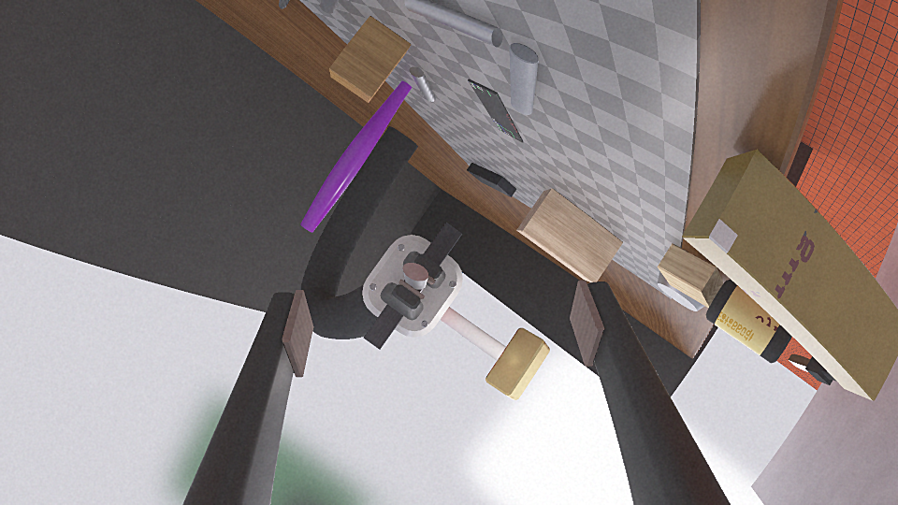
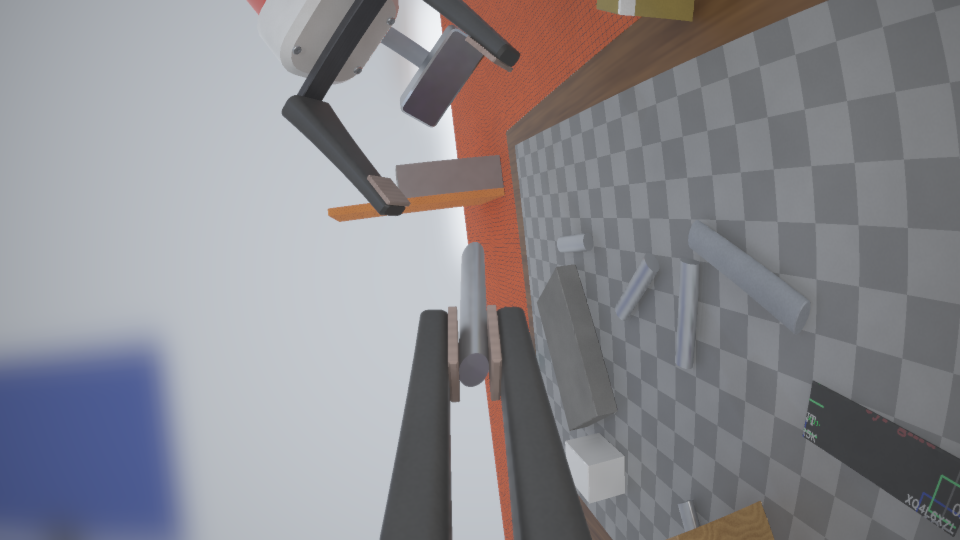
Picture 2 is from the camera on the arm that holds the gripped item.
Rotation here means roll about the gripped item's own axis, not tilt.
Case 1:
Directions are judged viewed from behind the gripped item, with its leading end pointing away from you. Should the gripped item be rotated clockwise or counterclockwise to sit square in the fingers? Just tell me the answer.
Counterclockwise
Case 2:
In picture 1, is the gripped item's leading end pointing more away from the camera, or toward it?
Toward
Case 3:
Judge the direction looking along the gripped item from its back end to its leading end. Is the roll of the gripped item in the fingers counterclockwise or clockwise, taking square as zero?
Clockwise
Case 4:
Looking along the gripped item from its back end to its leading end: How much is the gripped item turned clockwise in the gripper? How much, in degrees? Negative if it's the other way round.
12
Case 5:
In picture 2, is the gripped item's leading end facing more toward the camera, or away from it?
Away
